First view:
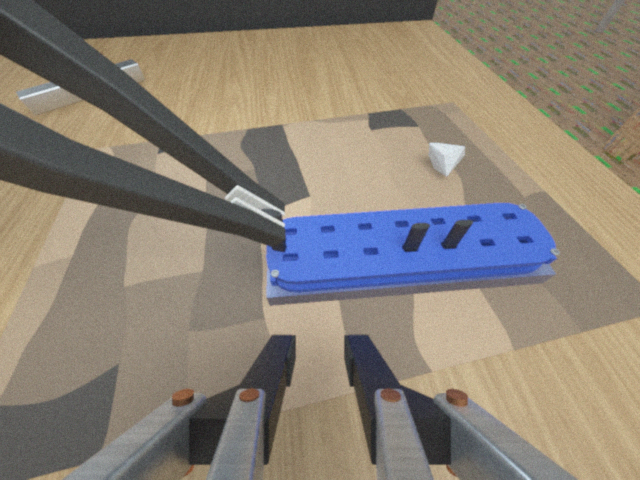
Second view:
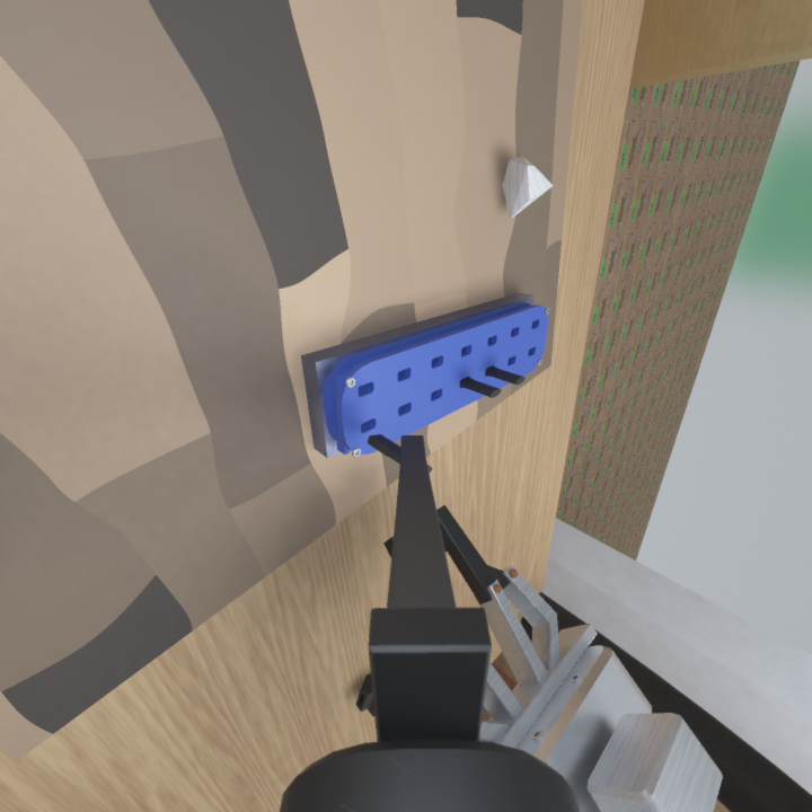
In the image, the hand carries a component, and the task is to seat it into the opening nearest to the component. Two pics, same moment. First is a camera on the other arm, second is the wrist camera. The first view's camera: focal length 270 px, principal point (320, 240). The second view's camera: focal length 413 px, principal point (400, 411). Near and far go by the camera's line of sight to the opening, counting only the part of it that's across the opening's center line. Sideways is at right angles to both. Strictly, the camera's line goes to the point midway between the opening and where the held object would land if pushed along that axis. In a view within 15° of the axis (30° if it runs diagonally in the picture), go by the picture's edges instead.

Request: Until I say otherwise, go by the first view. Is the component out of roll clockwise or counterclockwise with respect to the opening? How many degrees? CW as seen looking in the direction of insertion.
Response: Clockwise, 18°

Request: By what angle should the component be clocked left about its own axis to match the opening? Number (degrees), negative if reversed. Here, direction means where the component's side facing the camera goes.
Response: -18

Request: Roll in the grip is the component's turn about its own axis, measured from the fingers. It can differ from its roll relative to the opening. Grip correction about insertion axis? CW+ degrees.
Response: -18°

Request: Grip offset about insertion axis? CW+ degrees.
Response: +18°

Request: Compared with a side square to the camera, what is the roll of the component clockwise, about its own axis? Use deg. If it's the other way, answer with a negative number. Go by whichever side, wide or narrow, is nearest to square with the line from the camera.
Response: +29
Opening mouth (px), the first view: (290, 257)
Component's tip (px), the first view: (279, 248)
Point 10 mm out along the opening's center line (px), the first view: (288, 247)
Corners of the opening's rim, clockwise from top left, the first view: (283, 253), (298, 252), (298, 260), (283, 261)
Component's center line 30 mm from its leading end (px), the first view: (271, 214)
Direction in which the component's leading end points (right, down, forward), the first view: [0.00, 0.55, 0.84]
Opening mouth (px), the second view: (368, 425)
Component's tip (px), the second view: (374, 438)
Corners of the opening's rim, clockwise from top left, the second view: (361, 424), (375, 417), (376, 427), (361, 434)
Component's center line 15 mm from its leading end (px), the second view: (396, 453)
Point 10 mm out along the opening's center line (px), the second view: (382, 433)
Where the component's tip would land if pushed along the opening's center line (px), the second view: (360, 430)
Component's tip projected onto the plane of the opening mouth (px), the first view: (281, 258)
